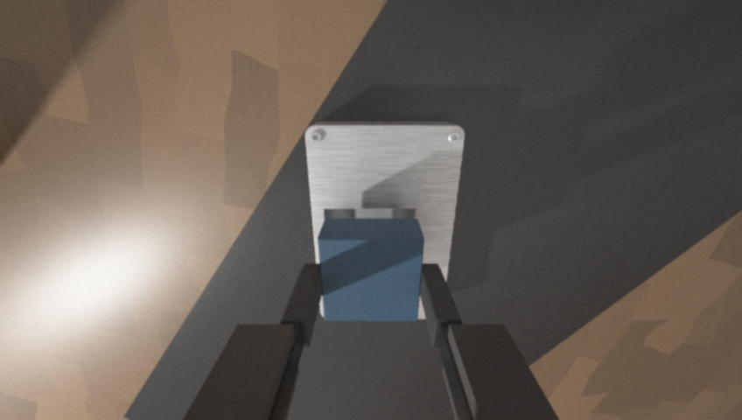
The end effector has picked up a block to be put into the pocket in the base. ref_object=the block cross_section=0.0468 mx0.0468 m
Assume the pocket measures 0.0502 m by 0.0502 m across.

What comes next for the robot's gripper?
It's lined up and straight, so guide it straight in.
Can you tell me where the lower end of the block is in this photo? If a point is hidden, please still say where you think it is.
[371, 257]
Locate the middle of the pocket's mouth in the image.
[369, 249]
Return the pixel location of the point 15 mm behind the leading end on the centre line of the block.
[371, 273]
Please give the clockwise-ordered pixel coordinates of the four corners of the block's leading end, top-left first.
[326, 218], [416, 219], [411, 291], [331, 291]
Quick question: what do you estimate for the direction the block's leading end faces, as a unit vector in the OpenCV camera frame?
[0.01, -0.38, 0.92]
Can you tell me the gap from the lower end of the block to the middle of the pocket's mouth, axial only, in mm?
11
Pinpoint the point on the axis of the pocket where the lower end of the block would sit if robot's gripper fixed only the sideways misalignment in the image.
[369, 259]
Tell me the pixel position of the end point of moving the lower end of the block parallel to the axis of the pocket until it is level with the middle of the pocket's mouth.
[371, 247]
